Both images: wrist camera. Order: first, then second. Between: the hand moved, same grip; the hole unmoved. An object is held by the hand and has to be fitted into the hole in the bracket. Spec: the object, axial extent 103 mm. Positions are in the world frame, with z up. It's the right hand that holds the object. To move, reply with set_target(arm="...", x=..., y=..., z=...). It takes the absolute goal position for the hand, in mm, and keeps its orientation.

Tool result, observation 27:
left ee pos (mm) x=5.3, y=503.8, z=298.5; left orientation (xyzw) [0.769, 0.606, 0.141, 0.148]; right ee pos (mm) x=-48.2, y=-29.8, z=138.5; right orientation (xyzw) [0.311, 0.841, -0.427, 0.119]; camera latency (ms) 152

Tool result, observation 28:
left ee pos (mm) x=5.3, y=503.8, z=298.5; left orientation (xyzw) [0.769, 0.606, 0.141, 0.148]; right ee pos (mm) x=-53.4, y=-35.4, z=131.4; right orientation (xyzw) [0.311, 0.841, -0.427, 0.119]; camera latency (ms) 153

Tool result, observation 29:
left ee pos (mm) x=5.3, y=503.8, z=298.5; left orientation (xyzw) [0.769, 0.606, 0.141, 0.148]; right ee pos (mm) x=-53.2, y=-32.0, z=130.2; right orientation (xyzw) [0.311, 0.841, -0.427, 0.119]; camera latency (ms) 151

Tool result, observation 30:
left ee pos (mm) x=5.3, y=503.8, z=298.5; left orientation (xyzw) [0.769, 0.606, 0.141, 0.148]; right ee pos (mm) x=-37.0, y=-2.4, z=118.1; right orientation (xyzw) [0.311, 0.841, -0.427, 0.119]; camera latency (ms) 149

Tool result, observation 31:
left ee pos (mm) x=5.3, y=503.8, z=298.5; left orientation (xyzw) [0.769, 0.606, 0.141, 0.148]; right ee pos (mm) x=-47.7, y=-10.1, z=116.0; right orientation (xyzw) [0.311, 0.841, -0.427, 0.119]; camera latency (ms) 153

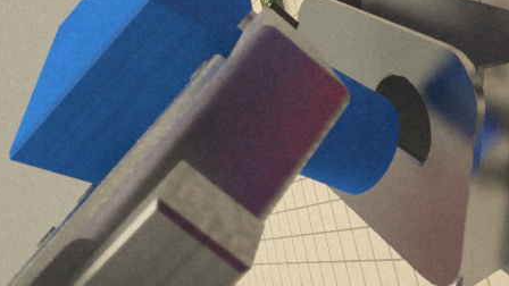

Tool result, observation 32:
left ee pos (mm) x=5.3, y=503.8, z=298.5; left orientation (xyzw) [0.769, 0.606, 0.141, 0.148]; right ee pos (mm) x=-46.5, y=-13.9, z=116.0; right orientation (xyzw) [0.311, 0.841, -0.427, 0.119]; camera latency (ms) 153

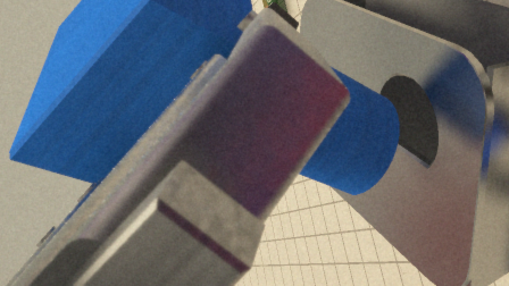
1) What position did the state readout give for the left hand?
x=5.3, y=503.8, z=298.5
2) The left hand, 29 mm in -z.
set_target(arm="left", x=5.3, y=503.8, z=269.5)
